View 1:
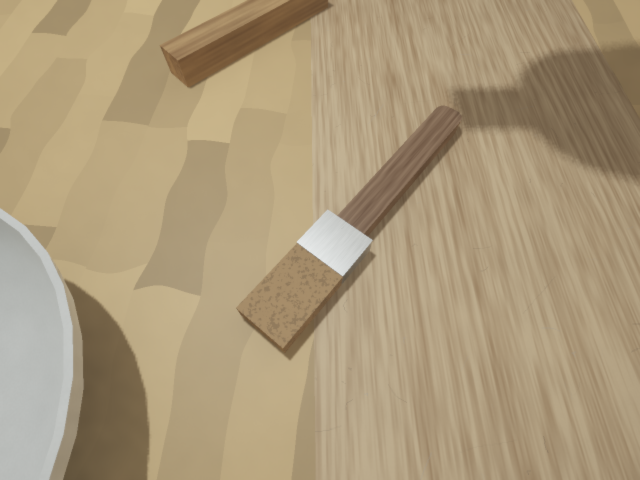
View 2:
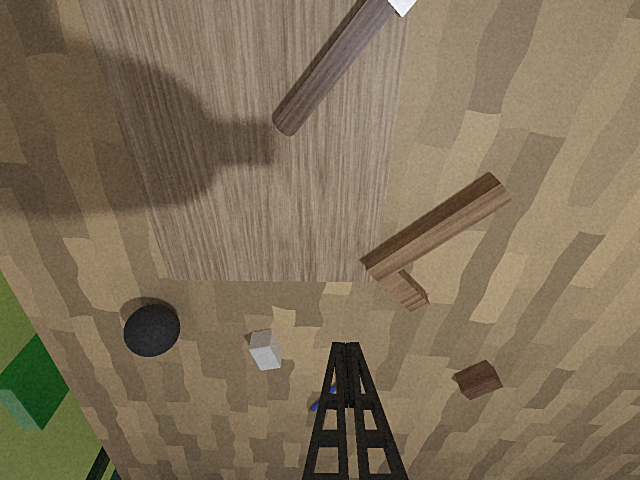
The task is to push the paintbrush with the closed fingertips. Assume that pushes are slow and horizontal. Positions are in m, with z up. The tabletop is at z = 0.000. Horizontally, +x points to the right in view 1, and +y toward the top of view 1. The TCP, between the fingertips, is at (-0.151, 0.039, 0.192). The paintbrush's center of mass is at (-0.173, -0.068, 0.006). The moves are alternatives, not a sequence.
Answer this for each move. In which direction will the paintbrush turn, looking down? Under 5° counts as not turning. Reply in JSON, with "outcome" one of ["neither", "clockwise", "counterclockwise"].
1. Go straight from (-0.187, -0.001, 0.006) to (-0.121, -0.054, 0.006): {"outcome": "clockwise"}
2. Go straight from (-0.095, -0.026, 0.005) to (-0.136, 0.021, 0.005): {"outcome": "counterclockwise"}
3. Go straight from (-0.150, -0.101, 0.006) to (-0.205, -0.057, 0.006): {"outcome": "clockwise"}
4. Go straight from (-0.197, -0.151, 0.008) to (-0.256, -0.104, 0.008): {"outcome": "clockwise"}
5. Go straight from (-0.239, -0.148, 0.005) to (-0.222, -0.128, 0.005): {"outcome": "neither"}
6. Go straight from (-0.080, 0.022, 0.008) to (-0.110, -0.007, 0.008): {"outcome": "neither"}
